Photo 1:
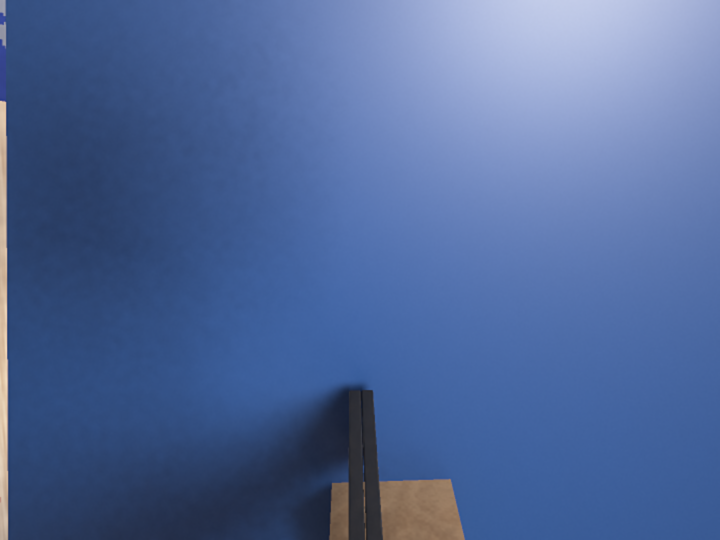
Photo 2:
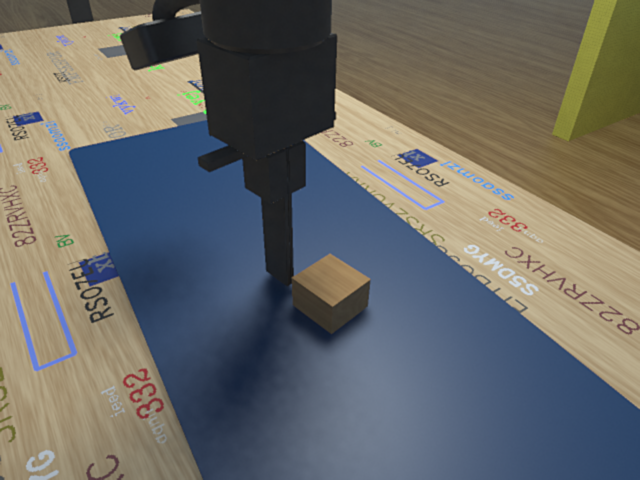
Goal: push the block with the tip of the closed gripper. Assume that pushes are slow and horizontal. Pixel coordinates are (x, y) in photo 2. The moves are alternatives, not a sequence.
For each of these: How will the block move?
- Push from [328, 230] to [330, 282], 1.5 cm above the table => It slides along with almost no turn.
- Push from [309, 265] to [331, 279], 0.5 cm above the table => It slides, and turns clockwise by about 25° (seen from above).
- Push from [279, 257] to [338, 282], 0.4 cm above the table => It slides, and turns clockwise by about 35° (seen from above).
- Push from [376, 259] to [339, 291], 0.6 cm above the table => It slides along with almost no turn.
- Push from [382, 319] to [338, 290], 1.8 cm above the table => It slides along with almost no turn.
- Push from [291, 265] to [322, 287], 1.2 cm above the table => It slides along with almost no turn.
